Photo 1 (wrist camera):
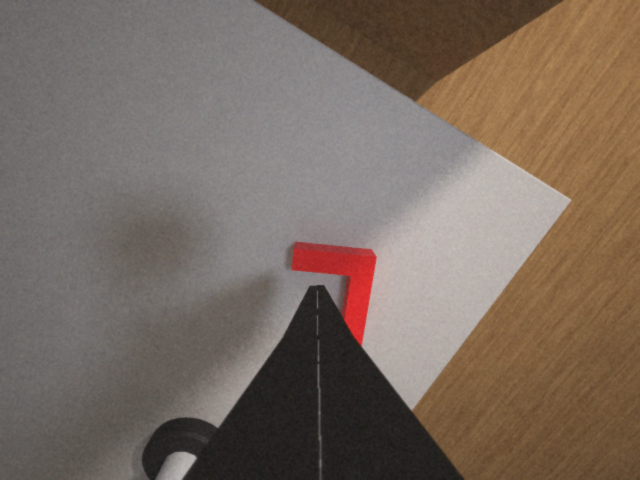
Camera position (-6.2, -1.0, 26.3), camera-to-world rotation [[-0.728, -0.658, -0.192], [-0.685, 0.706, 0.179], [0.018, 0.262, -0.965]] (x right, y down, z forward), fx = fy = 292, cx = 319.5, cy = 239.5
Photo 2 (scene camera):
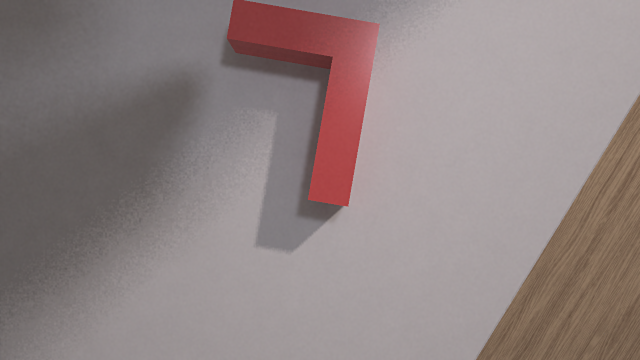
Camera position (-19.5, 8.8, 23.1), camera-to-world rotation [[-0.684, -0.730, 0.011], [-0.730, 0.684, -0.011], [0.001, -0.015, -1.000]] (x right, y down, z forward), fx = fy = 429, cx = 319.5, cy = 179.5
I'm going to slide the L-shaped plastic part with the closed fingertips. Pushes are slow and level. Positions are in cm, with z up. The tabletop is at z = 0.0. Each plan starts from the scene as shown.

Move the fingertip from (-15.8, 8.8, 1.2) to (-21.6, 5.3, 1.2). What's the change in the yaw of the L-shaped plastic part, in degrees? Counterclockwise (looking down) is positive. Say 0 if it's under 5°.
43

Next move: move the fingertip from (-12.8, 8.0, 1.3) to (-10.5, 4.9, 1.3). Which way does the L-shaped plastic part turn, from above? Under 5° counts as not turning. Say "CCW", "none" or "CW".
CW

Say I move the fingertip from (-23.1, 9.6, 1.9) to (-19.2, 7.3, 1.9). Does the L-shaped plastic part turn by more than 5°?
No

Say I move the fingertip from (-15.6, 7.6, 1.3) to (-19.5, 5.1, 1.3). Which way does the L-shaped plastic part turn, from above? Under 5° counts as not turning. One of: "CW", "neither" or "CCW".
CCW

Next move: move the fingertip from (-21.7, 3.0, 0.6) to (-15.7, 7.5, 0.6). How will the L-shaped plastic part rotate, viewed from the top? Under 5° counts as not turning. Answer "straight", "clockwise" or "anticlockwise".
clockwise

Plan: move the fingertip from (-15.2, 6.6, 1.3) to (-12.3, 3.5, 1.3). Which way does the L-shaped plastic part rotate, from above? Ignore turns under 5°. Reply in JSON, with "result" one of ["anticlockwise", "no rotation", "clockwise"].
{"result": "clockwise"}

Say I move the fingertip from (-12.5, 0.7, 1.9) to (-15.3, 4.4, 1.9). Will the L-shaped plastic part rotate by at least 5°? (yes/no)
no
